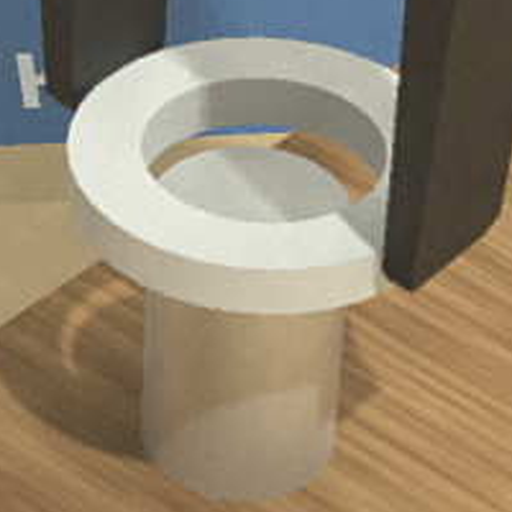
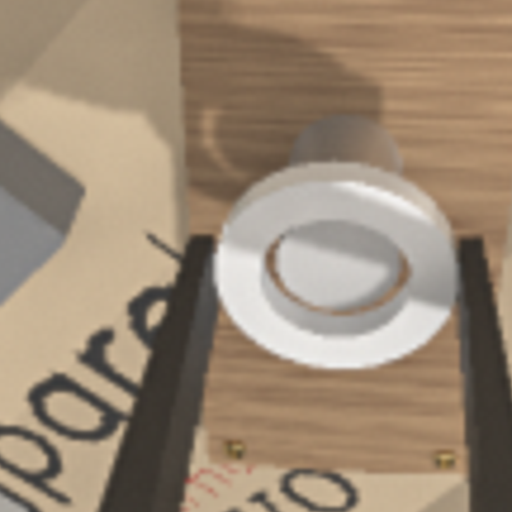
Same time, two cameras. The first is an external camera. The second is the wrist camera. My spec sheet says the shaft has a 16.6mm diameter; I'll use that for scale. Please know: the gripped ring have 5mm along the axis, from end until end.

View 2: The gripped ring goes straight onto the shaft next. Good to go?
No. Move the gripped ring 1.4 mm farther from the camera. Then guide it straight on.
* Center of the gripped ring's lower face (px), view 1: [261, 195]
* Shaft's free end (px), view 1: [250, 209]
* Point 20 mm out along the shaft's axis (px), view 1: [262, 2]
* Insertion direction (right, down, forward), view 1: [-0.06, 0.69, 0.72]
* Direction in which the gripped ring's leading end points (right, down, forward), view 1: [-0.05, 0.71, 0.71]
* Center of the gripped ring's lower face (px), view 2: [338, 259]
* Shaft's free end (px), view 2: [338, 264]
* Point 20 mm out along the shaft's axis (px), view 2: [330, 370]
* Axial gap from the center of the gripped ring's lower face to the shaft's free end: 0.6 mm
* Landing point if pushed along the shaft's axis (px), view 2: [338, 256]
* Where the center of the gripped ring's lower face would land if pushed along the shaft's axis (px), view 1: [261, 201]
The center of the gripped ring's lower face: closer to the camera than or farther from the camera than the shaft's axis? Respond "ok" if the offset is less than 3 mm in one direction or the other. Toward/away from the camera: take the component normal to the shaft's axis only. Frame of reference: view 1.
ok
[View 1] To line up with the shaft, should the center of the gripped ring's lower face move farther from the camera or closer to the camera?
Closer
